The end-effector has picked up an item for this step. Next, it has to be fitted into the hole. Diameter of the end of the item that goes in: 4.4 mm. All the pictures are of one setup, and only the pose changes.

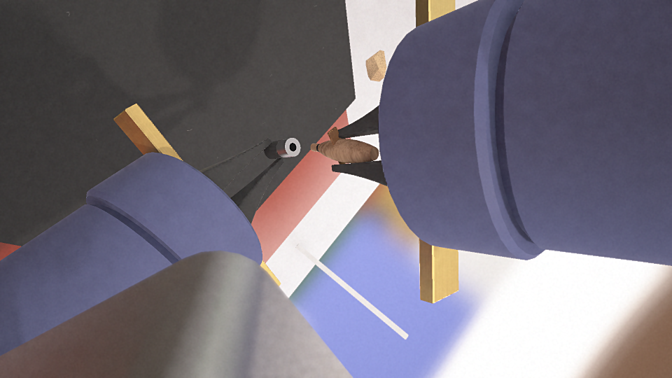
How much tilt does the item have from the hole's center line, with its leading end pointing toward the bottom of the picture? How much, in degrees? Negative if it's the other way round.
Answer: -9
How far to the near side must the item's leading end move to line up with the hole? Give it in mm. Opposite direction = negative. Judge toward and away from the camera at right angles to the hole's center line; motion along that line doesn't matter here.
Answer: 1

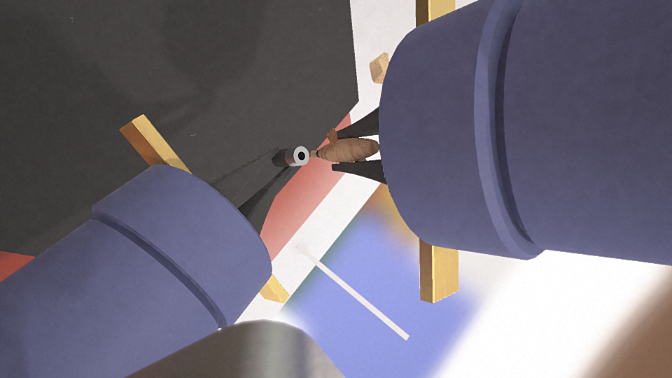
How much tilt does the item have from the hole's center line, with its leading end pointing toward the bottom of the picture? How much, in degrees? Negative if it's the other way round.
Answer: 0
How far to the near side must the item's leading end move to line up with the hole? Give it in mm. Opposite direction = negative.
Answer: 0
